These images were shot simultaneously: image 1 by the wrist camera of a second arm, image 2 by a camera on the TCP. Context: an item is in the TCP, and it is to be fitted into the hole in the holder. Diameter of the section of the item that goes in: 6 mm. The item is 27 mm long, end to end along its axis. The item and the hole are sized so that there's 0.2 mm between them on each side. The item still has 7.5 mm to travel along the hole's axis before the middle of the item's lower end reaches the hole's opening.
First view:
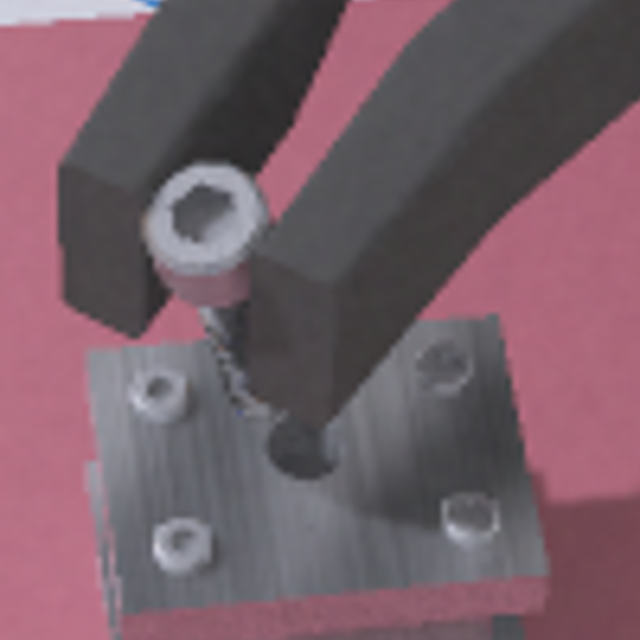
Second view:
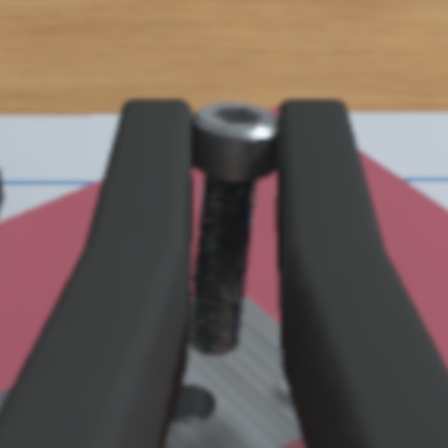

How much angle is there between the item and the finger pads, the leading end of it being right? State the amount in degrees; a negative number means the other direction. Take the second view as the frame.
-6
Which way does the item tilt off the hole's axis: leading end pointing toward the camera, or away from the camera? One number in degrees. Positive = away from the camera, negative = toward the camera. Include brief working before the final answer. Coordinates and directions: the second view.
If it were straight, the item would be seen about 48° from end-on
It's seen about 61° from end-on
Its top leans 61 - 48 = 13° away from the camera, so its leading end points toward the camera
So: -13
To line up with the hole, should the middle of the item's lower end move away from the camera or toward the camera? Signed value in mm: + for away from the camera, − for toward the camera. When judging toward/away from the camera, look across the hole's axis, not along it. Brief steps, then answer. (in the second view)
The second view: leading end at (212, 343), hole at (187, 404)
The first view: leading end at (267, 391), hole at (305, 447)
Let g be the gap along the axis, d the offset away from the second view's camera, and s the offset to the right in the second view
s ≈ 2.9 mm
In the second view it looks 6.5 mm out along the axis: 0.71 g + 0.7 d - 0.01 s = 6.5
In the first view it looks 4.2 mm out along the axis: 0.59 g - 0.74 d + 0.34 s = 4.2
Solving: g = 7.5 mm, d = 1.7 mm
So: -1.7
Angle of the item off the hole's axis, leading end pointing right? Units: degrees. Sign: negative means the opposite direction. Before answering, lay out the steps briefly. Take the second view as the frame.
Leading end at (212, 343)
20 mm back along its center line: (230, 176)
If it were straight, that would be at (210, 197)
The difference has a component of 21.2 px right
At about 9.66 px/mm, that's 21.2 / 9.66 = 2.2 mm
Its top leans asin(2.2 / 20) = 6° that way, so its leading end points left
So: -6
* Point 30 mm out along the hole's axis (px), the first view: (320, 205)
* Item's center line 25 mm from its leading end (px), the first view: (208, 227)
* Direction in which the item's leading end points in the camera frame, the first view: [0.16, 0.29, 0.94]
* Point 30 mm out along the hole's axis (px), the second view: (182, 187)
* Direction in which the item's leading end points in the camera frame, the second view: [-0.10, 0.93, 0.37]
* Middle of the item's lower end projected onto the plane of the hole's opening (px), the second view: (213, 393)
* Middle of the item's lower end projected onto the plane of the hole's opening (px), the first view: (264, 447)
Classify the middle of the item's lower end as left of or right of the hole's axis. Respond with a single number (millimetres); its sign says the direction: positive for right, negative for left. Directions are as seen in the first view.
-3.3
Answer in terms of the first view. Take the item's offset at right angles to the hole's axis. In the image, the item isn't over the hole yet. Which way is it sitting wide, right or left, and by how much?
Left, 3.3 mm
